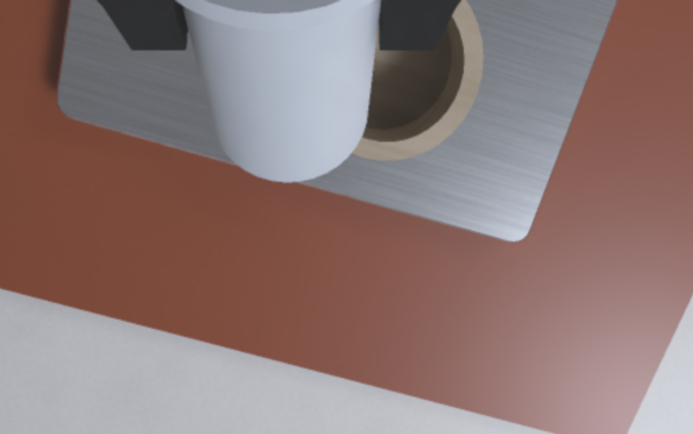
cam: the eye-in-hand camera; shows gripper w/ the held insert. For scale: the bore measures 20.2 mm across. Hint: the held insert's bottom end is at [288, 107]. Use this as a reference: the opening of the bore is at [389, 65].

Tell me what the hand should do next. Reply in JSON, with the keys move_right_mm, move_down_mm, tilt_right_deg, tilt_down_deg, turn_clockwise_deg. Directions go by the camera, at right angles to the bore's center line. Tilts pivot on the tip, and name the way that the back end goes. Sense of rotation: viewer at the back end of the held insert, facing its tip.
{"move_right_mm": 12.6, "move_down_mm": -2.3, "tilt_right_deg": -1, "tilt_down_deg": 34, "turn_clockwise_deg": 0}
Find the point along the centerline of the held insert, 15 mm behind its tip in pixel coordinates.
[283, 24]
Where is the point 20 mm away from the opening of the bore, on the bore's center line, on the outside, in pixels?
[400, 76]
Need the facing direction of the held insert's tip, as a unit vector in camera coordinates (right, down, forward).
[0.00, 0.16, 0.99]
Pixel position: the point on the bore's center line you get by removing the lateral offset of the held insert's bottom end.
[407, 83]
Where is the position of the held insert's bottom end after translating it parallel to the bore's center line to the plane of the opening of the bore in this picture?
[297, 83]
